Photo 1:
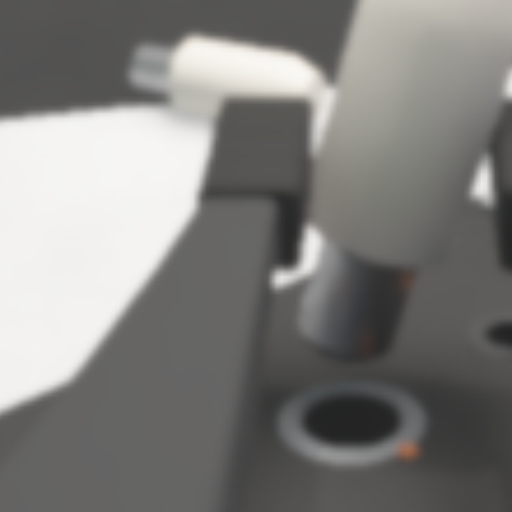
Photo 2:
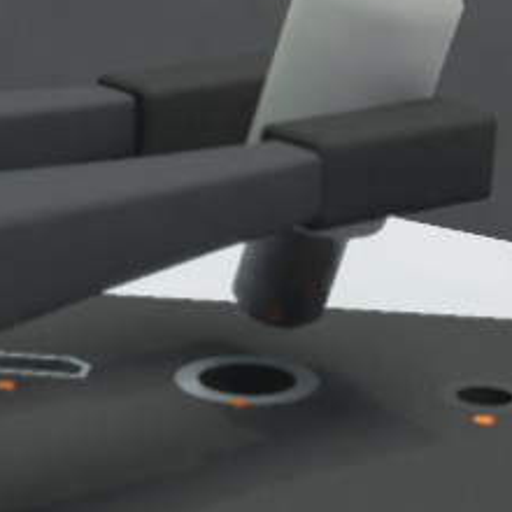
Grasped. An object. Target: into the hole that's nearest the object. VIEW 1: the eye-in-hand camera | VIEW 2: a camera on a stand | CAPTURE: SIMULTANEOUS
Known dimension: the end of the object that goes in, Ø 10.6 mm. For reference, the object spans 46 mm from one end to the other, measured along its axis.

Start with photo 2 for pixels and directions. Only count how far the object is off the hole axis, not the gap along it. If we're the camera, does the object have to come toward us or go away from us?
toward us
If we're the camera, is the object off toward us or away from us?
away from us
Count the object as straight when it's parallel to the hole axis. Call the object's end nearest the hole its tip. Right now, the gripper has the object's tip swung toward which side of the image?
Left
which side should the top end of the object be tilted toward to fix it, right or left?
left
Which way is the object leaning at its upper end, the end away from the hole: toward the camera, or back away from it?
Toward the camera
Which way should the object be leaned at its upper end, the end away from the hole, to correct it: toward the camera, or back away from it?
Back away from it
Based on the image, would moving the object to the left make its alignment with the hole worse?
No
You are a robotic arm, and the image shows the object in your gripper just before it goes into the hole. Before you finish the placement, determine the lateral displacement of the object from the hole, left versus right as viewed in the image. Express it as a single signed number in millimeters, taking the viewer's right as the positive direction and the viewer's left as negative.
+3 mm
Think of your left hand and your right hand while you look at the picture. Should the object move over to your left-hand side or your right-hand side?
It should move over to the left-hand side.
